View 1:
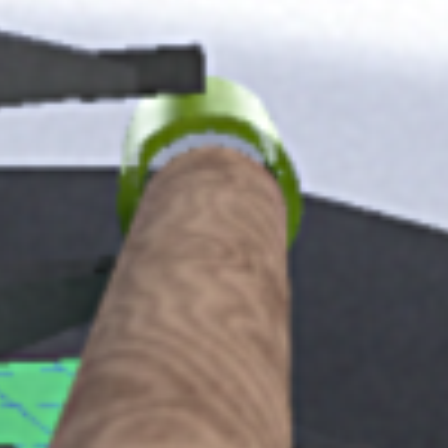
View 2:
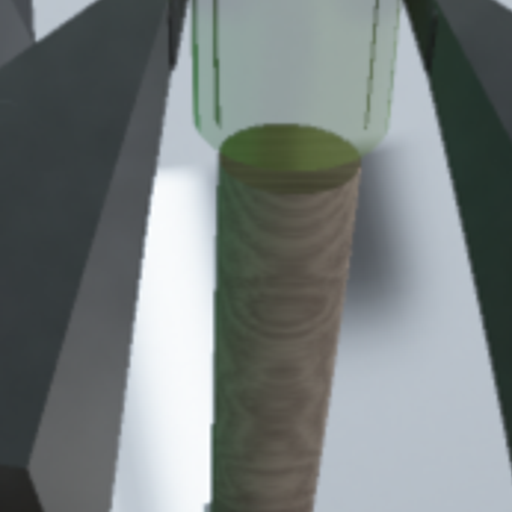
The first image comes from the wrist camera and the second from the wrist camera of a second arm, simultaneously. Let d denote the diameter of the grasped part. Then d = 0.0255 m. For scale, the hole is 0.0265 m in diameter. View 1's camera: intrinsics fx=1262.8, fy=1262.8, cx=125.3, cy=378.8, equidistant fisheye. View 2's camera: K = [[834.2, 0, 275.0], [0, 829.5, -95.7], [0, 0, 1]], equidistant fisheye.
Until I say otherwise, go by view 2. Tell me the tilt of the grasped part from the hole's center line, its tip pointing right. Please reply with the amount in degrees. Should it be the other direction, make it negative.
2
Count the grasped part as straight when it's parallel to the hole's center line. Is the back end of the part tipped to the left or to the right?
left
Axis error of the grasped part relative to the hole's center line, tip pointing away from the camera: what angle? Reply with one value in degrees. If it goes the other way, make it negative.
5
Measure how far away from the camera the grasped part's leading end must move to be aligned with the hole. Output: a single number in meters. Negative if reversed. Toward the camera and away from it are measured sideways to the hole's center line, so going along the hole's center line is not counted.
-0.0002
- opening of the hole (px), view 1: (209,204)
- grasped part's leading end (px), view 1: (213,217)
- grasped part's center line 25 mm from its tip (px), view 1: (205,261)
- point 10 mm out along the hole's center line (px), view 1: (212,217)
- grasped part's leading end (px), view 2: (289,156)
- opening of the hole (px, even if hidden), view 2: (291,113)
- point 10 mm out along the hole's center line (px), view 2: (289,159)
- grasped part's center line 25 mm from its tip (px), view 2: (281,265)
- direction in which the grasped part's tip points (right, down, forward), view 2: [0.06, -0.97, -0.23]
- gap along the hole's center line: 0.0094 m
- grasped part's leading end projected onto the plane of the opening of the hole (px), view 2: (291,112)
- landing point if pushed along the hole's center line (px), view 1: (211,204)
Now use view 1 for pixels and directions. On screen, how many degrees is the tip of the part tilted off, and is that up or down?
2°, up
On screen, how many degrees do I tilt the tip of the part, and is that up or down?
2°, down
